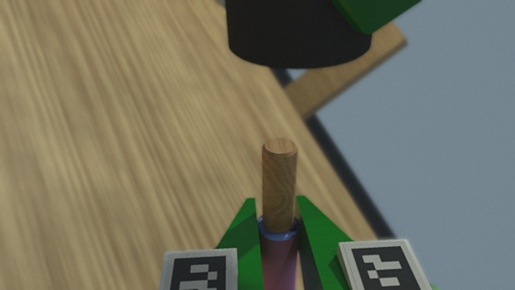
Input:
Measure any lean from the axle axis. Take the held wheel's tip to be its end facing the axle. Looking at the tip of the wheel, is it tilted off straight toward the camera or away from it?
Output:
Away
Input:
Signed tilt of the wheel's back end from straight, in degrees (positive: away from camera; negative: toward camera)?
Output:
-2°
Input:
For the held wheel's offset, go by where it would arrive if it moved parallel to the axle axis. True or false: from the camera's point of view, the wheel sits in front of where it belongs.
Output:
True
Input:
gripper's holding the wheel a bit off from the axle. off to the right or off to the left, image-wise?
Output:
to the right
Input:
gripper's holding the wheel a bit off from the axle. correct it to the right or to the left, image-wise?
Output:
to the left
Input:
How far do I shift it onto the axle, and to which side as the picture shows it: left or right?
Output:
3.5 mm to the left
